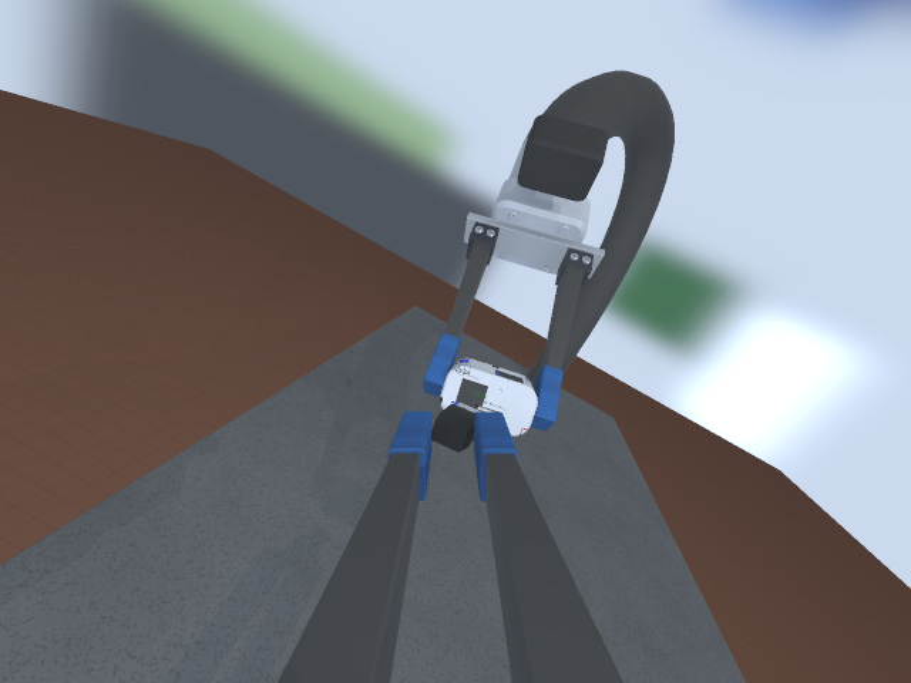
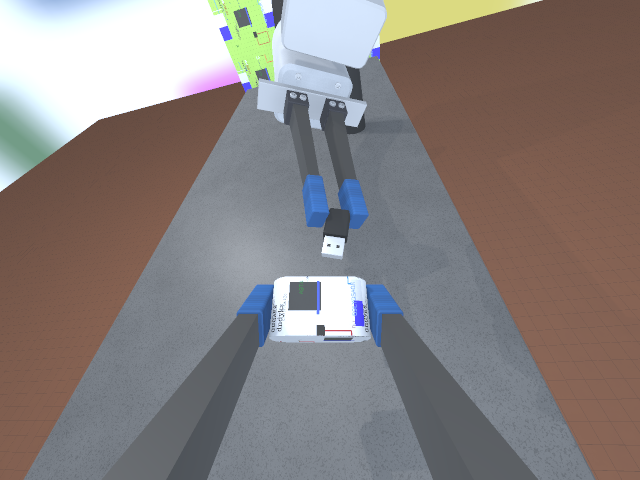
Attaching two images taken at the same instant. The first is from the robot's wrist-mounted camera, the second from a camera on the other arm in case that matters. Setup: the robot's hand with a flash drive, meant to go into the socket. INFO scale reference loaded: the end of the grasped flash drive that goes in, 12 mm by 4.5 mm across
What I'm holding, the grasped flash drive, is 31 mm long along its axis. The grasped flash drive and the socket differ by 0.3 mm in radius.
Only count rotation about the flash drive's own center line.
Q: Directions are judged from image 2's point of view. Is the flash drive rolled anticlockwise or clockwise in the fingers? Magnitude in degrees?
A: 18 deg anticlockwise

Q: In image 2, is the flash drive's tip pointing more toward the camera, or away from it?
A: toward

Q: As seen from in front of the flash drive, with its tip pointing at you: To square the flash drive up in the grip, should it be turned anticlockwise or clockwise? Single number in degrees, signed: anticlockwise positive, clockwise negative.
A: -18
